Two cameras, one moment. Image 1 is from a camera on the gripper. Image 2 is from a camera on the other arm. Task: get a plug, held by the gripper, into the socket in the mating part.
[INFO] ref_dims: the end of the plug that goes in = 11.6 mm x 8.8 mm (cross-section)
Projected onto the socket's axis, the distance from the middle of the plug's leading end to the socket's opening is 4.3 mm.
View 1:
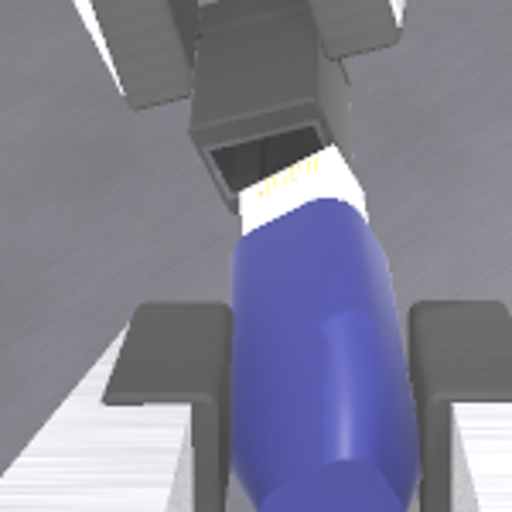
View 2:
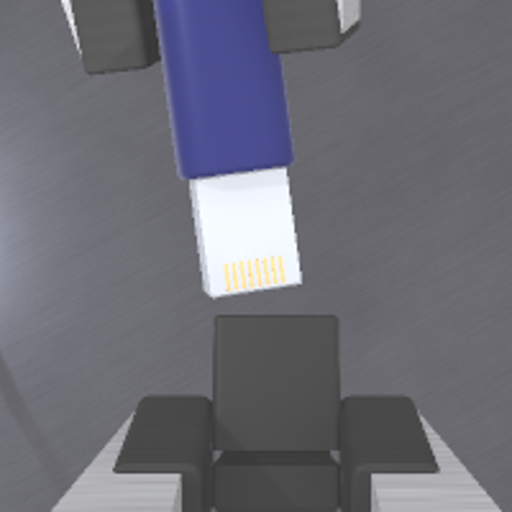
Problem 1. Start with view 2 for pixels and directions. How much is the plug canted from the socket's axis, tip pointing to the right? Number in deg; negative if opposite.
8
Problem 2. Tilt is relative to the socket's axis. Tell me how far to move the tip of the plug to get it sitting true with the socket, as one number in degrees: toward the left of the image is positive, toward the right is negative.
8°
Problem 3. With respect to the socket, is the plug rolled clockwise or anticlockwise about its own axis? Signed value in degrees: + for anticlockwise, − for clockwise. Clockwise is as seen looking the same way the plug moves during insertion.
10
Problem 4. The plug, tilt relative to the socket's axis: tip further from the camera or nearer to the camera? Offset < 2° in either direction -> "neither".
further
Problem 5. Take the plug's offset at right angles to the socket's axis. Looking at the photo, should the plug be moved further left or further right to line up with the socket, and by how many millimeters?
Further right, 3.0 mm
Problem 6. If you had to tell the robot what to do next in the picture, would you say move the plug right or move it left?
I'd say move it right.
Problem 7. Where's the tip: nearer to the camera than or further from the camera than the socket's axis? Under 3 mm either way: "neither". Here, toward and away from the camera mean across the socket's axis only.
neither
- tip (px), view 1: (301, 190)
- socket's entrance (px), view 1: (271, 160)
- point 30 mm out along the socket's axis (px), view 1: (266, 373)
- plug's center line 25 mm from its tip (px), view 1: (313, 315)
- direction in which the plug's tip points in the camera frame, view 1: [-0.04, -0.42, 0.91]
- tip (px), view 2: (252, 288)
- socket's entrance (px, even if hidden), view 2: (276, 320)
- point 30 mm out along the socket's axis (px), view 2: (276, 93)
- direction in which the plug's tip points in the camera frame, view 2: [0.13, 0.99, 0.07]
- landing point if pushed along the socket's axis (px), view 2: (252, 322)
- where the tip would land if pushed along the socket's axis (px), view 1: (302, 163)
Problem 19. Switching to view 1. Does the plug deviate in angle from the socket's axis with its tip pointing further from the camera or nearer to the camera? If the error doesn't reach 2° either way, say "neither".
further
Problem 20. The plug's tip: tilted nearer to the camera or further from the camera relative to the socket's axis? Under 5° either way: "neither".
further
